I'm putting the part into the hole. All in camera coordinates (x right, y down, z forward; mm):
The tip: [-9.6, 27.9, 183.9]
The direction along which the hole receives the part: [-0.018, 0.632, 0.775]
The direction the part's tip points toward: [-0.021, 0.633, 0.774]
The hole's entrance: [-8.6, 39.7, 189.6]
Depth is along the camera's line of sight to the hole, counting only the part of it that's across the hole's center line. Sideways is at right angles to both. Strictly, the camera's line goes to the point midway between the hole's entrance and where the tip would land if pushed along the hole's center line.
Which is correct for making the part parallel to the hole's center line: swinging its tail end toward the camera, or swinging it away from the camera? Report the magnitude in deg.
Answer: 0 degrees

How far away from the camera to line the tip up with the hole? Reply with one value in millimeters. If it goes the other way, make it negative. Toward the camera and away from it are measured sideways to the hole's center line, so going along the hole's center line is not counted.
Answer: -6

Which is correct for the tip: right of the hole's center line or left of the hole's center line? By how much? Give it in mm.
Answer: Left, 1 mm
